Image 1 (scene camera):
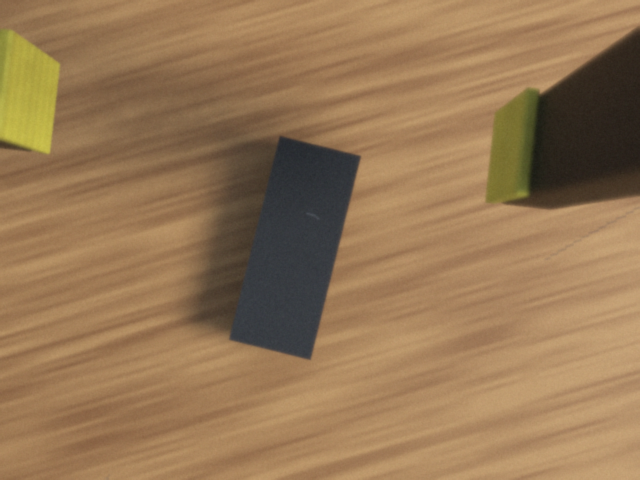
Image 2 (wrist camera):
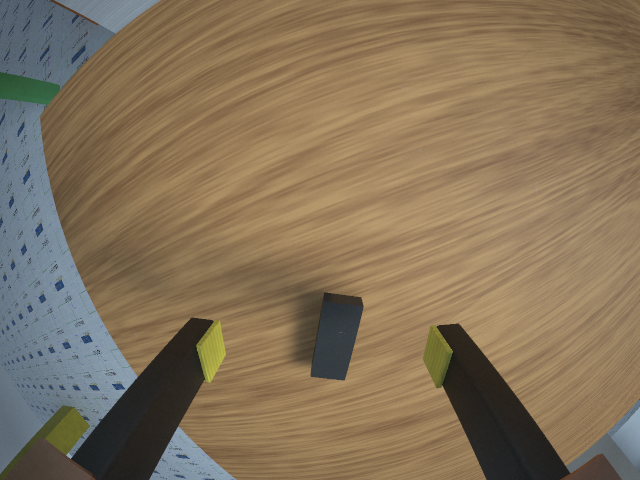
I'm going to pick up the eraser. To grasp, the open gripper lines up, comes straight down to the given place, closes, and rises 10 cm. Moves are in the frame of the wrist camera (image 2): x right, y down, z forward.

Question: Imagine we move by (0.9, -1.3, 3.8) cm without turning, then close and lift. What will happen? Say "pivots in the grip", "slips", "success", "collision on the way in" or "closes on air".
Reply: success

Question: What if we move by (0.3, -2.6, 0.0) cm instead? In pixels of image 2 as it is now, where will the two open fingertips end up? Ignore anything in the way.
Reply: (225, 284) and (435, 289)
